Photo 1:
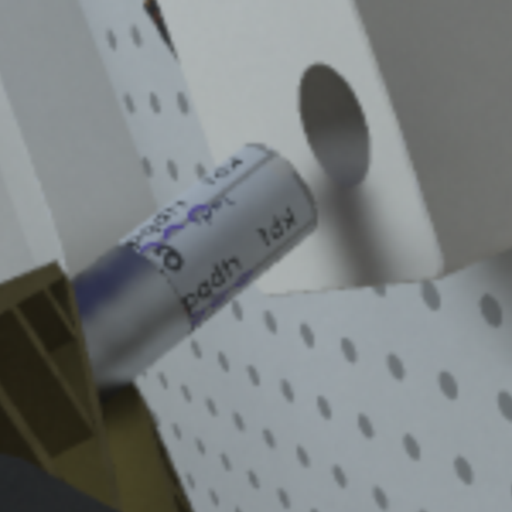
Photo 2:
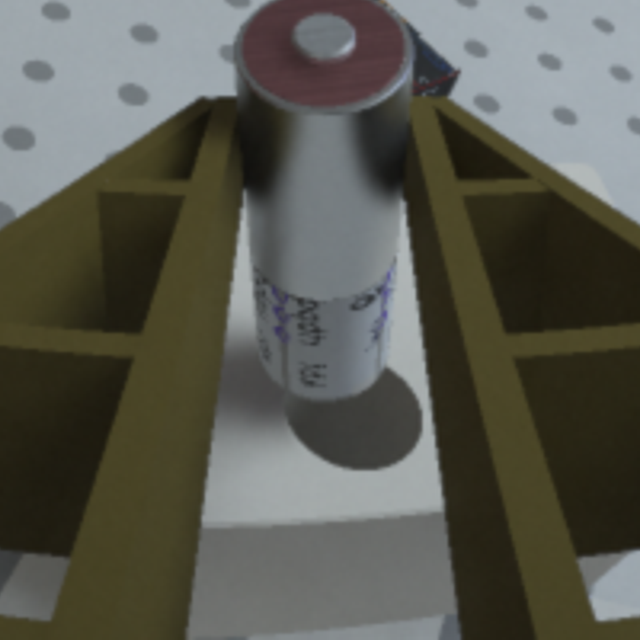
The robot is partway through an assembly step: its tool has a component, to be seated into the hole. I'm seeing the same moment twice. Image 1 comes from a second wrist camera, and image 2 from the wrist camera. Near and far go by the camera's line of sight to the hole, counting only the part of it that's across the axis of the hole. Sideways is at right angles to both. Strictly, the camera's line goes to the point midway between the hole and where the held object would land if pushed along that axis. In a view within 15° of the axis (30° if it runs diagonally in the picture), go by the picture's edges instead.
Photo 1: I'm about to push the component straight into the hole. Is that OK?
Not yet. Tilt the component's back end 17 deg up in the image and 2 deg farther from the camera, pivoting on its tip. Move the component 5.3 mm up in the image and 3.9 mm closer to the camera. Then push it straight in.
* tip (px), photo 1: (280,187)
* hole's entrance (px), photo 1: (333,125)
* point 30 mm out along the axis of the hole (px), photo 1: (125,196)
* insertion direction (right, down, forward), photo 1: [0.91, -0.32, 0.27]
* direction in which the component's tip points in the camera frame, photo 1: [0.76, -0.57, 0.30]
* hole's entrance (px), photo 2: (354,410)
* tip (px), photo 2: (323,348)
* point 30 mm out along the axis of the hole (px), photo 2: (445,260)
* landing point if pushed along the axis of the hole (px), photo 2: (303,384)
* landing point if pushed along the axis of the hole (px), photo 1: (333,168)
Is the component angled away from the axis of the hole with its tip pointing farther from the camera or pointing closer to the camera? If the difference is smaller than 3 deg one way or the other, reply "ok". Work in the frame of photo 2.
farther
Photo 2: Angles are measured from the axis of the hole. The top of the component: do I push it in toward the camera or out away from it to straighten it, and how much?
Out away from the camera, 12 degrees
